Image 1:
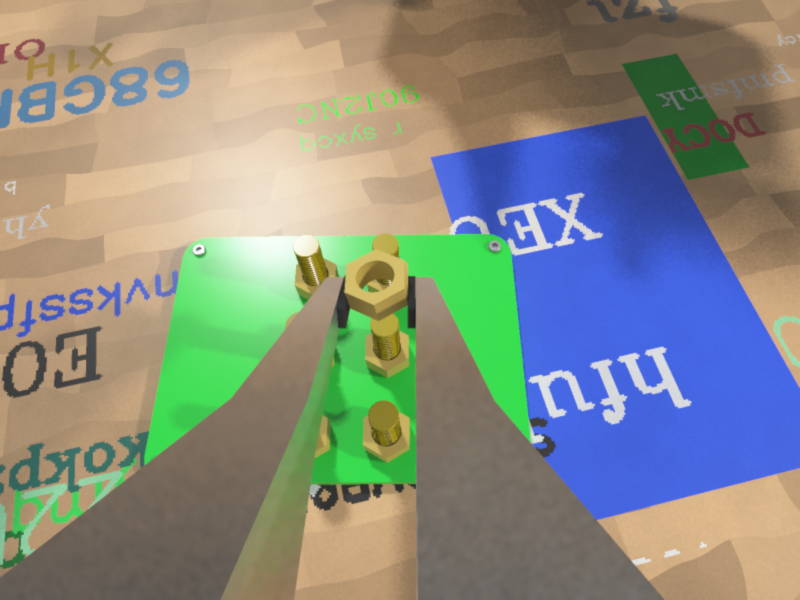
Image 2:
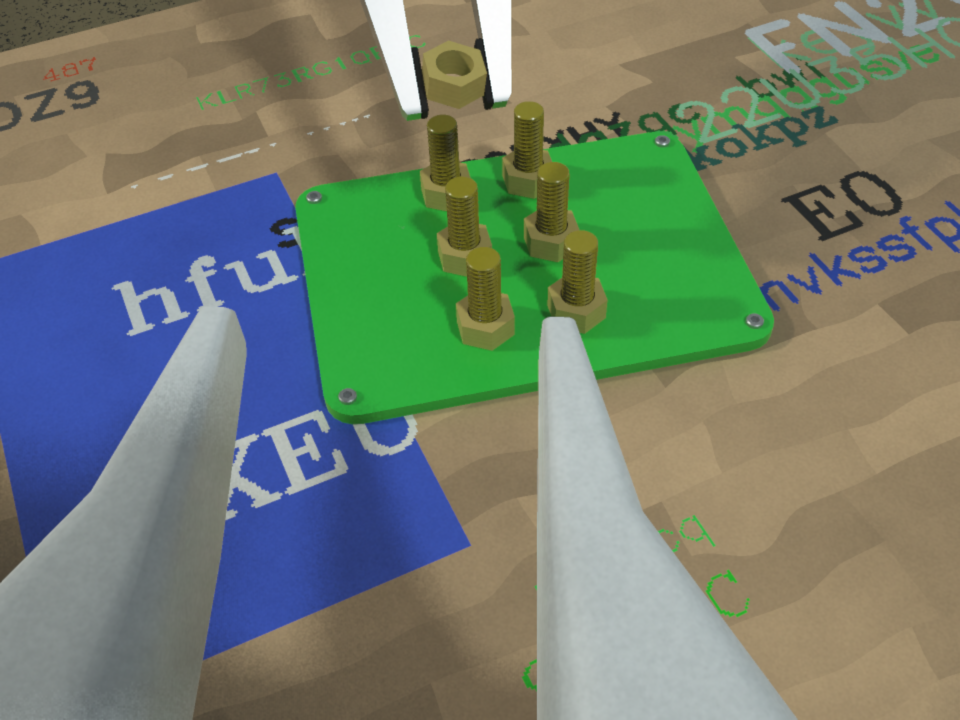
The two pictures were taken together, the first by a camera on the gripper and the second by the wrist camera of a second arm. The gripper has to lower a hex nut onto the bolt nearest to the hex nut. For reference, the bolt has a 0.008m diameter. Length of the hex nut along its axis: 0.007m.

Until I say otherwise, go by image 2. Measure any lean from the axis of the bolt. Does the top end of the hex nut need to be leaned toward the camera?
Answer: No
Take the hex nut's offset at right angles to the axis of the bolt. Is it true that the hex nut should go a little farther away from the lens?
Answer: No
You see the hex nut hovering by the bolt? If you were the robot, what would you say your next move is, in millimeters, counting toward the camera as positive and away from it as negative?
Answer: +4.0 mm
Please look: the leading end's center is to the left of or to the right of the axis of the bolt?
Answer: Left
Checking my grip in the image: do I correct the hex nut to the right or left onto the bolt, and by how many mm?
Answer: Right, 0.8 mm
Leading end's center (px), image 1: (379, 293)
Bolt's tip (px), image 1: (384, 323)
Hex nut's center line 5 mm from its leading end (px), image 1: (376, 281)
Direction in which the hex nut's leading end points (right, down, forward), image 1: [0.12, 0.55, 0.83]
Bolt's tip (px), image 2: (461, 186)
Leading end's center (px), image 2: (452, 86)
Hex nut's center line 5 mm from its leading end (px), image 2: (454, 69)
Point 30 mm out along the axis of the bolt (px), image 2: (455, 82)
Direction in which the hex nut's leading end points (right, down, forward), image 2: [-0.11, 0.54, 0.83]
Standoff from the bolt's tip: 26.0 mm
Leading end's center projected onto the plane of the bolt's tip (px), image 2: (457, 175)
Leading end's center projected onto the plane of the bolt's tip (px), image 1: (384, 337)
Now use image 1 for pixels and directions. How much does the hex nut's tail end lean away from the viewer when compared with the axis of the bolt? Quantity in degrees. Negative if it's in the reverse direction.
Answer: 8
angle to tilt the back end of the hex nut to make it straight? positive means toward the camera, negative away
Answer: +8°
